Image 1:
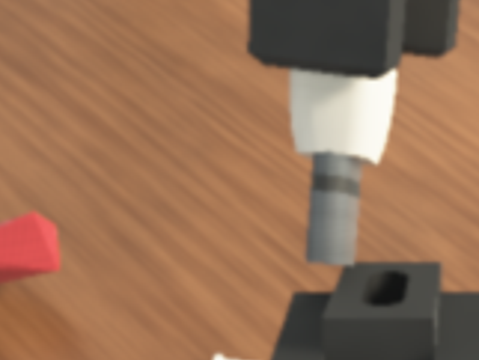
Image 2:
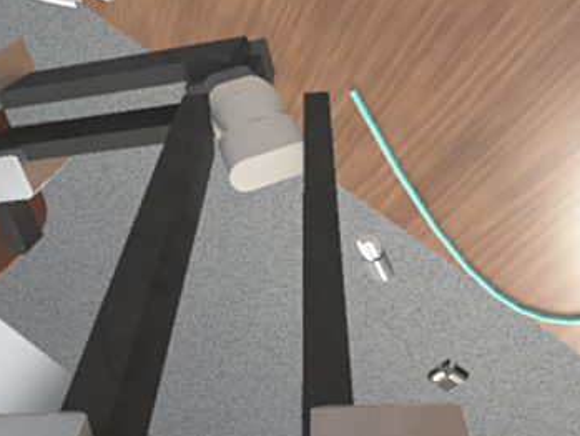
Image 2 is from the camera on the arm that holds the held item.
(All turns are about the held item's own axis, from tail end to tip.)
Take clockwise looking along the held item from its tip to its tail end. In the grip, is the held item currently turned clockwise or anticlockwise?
Clockwise
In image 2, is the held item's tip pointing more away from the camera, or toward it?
Away
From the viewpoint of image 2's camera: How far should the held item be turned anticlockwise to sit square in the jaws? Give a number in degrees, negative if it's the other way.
-10
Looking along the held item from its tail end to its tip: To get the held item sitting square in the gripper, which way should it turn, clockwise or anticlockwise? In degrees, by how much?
Clockwise, 10°
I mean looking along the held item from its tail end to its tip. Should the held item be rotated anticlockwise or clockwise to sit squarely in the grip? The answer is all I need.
Clockwise
